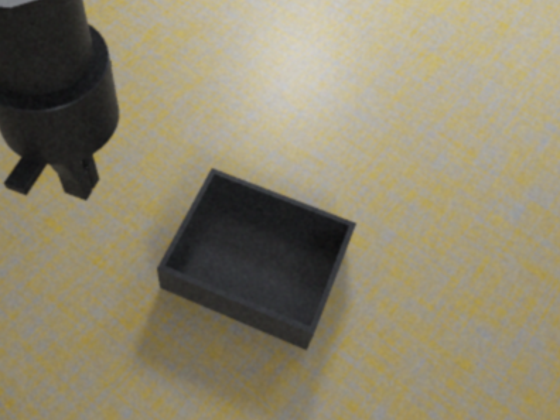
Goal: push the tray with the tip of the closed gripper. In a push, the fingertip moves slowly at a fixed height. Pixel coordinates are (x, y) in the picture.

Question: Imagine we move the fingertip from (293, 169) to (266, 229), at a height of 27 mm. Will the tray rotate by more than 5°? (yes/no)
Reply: no
